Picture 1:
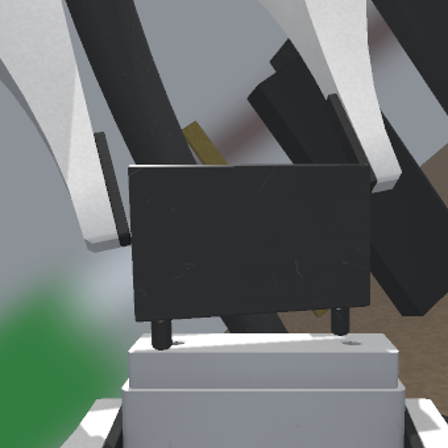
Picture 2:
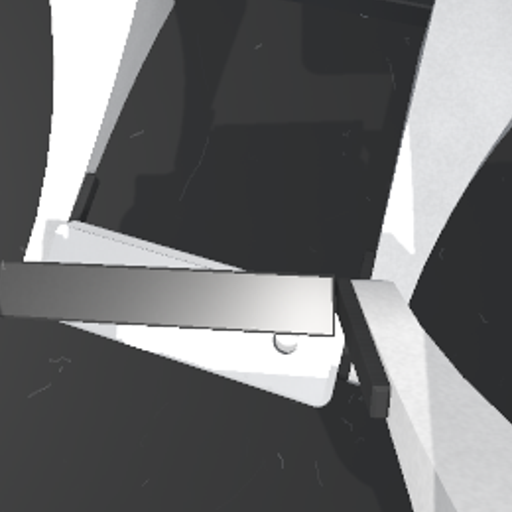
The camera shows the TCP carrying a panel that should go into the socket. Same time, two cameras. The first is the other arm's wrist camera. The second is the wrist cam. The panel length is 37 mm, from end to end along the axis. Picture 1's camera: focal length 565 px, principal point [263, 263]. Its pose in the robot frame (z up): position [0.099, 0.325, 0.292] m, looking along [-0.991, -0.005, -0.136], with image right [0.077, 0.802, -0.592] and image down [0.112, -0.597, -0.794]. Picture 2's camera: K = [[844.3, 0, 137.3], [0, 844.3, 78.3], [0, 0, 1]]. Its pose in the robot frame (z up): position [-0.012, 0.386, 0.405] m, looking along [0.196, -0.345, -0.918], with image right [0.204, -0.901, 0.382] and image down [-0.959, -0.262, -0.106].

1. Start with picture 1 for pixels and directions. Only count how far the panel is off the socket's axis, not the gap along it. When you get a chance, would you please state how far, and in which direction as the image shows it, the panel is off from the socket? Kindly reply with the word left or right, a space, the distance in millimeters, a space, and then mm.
left 1.9 mm
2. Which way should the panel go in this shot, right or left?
It should go right.
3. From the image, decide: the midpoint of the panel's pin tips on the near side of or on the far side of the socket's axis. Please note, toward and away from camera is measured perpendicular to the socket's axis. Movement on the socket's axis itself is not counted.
near side
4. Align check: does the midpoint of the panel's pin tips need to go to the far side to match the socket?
yes
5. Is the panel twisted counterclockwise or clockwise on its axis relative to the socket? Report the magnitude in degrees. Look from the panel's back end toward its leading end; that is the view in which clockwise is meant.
14° counterclockwise
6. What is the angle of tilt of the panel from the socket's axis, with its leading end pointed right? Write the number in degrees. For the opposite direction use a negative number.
1
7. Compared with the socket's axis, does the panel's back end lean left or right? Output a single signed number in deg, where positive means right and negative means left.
-1
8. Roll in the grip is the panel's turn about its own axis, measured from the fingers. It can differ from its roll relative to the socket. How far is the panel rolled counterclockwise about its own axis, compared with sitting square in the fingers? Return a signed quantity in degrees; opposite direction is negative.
-2
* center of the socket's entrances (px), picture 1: [263, 342]
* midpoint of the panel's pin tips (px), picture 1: [254, 341]
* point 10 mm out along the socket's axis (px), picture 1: [263, 296]
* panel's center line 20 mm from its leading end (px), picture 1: [252, 246]
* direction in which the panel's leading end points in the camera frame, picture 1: [0.02, 0.99, 0.11]
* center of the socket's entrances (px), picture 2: [181, 309]
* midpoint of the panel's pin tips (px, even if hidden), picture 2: [195, 294]
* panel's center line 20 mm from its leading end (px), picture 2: [177, 295]
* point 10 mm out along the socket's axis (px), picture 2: [171, 309]
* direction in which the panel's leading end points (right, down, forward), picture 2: [0.21, 0.24, 0.95]
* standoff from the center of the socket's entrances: 1.0 mm
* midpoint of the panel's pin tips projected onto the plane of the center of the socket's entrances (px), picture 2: [196, 294]
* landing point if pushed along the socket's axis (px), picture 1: [254, 345]
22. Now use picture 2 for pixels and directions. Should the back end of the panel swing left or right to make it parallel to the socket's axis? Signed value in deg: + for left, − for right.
1
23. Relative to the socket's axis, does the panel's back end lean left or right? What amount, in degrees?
1° right
